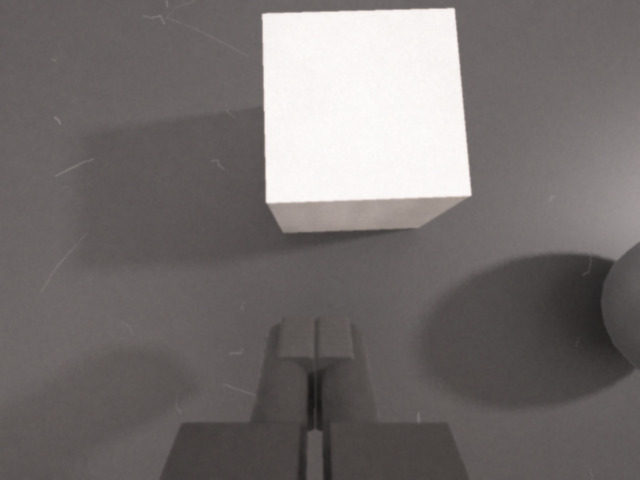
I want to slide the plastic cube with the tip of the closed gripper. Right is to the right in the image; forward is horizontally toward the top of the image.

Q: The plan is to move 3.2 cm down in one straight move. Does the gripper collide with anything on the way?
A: No.

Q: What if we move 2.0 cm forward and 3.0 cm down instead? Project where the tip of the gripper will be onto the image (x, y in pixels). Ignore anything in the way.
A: (315, 288)

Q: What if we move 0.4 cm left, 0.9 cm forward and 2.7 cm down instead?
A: (304, 318)
